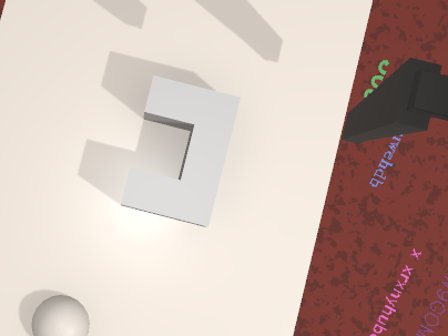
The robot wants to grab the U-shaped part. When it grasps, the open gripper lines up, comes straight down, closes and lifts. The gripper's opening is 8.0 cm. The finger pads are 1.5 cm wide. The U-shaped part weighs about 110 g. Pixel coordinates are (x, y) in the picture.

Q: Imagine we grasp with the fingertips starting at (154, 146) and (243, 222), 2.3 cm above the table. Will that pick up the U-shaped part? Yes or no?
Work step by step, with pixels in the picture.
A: Way in: clear.
The fingers overlap it by 0.8 cm from their tips.
Width at the pads: 3.5 cm
Once gripped, the pads press on it about 15° from head-on.
Weight: about 110 g
Center of mass: (185, 154), 2.3 cm horizontally from the middle of where it's gripped
The pads can hold that.
Answer: Yes
